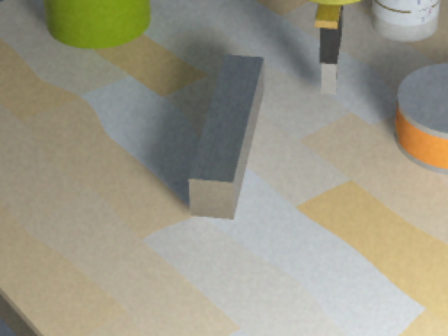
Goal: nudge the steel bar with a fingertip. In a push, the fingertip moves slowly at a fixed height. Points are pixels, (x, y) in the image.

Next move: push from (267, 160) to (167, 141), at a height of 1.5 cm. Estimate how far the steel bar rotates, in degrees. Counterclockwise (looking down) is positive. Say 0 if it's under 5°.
-43
